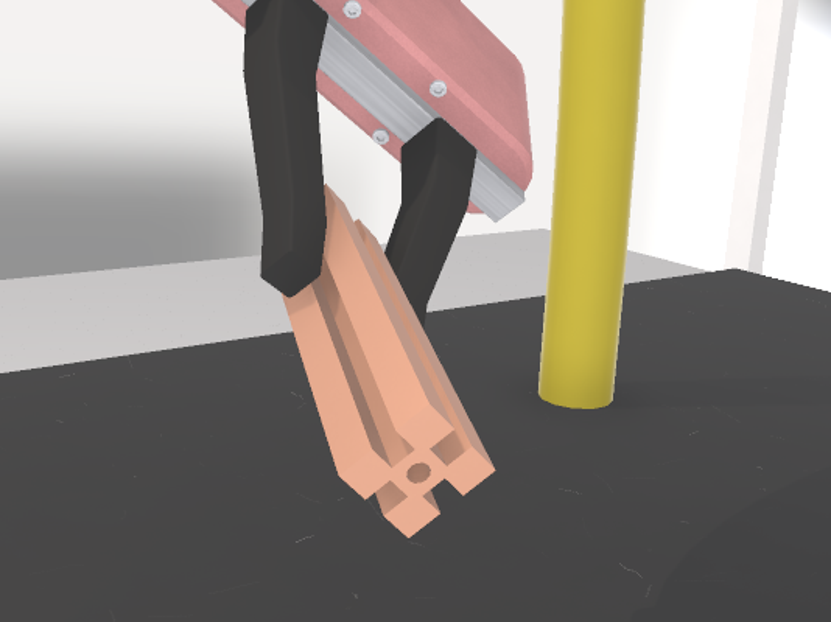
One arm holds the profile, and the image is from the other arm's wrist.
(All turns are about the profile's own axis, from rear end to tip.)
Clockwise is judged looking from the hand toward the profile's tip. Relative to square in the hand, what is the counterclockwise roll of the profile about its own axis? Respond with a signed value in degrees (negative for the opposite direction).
8.0

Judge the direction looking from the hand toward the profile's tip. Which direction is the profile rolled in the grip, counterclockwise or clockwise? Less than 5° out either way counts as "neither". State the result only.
counterclockwise

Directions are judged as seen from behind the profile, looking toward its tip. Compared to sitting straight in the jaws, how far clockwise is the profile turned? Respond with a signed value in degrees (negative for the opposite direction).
-8.0
